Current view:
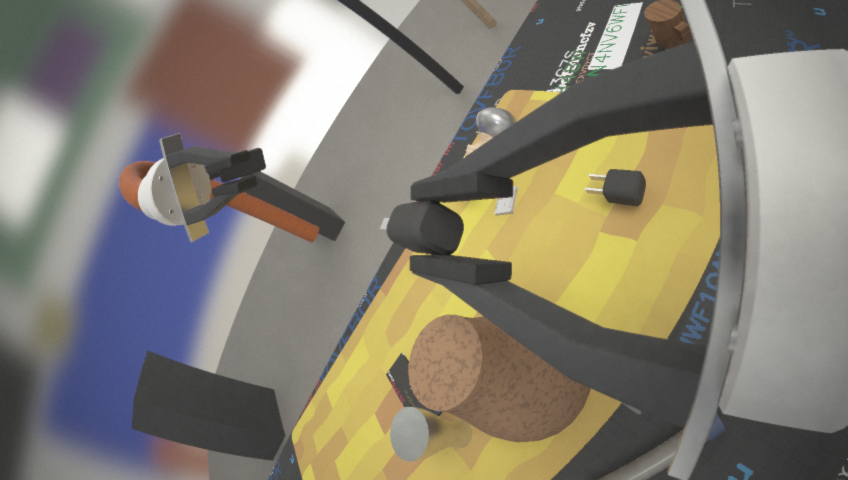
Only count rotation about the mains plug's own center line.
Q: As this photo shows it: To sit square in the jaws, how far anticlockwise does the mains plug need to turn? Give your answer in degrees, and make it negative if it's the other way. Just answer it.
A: 24
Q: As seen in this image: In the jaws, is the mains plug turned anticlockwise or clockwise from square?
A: clockwise
